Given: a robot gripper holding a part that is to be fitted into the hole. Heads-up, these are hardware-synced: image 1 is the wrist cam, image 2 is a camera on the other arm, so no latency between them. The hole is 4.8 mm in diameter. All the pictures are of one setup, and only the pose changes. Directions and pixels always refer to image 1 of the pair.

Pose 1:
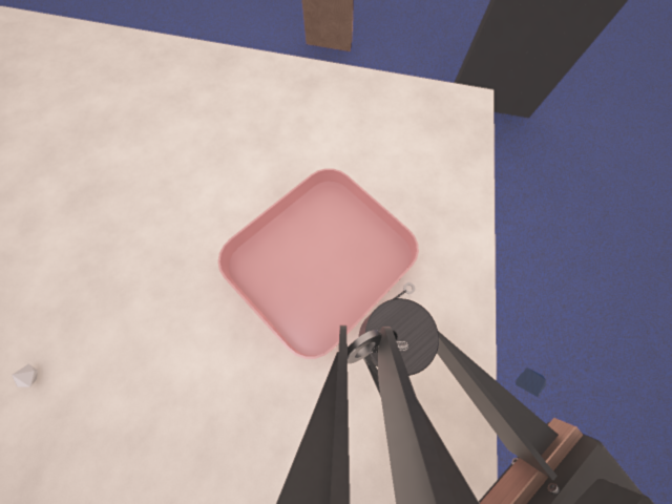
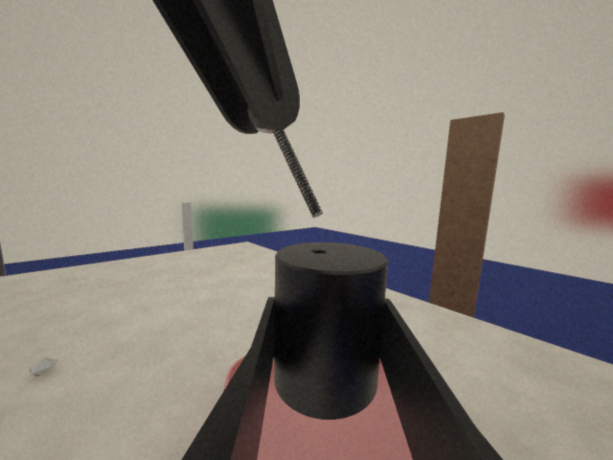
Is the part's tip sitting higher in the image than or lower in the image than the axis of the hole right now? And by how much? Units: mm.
Lower, 4.6 mm
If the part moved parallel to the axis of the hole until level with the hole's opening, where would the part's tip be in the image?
[398, 345]
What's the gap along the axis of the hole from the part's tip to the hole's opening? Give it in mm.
12.9 mm

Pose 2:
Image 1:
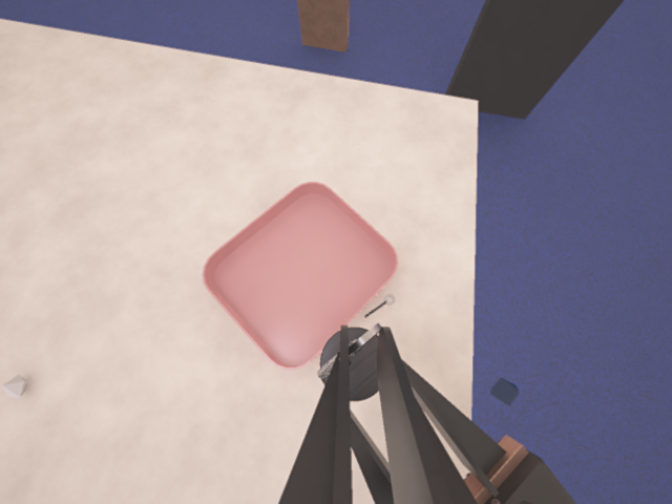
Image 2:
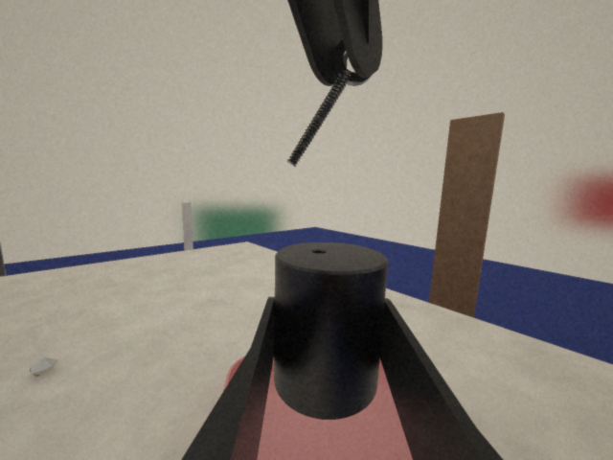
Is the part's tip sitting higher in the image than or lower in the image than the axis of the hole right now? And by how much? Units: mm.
Lower, 2.4 mm
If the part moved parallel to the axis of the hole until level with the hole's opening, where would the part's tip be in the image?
[324, 368]
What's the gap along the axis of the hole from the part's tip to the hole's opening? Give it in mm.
29.0 mm

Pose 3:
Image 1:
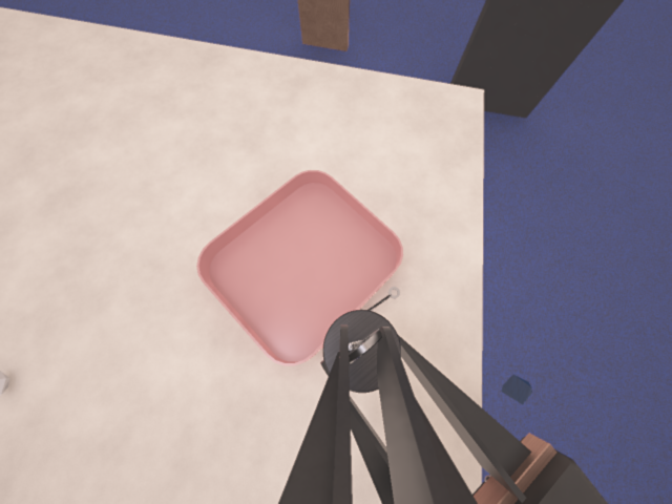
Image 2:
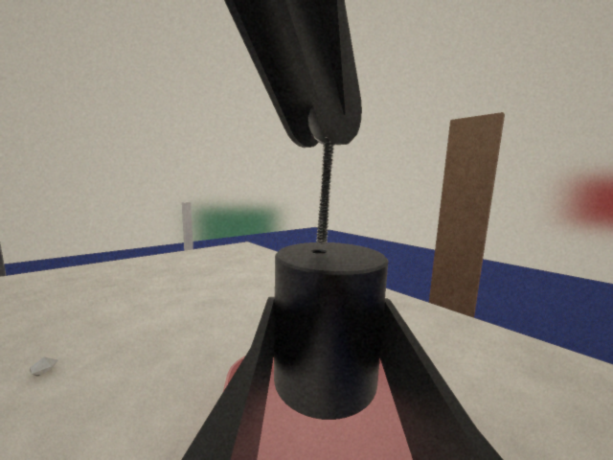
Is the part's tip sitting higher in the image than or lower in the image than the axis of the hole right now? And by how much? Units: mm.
Higher, 1.4 mm
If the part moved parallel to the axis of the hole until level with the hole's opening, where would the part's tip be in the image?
[352, 346]
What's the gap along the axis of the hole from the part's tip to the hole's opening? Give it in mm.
2.9 mm
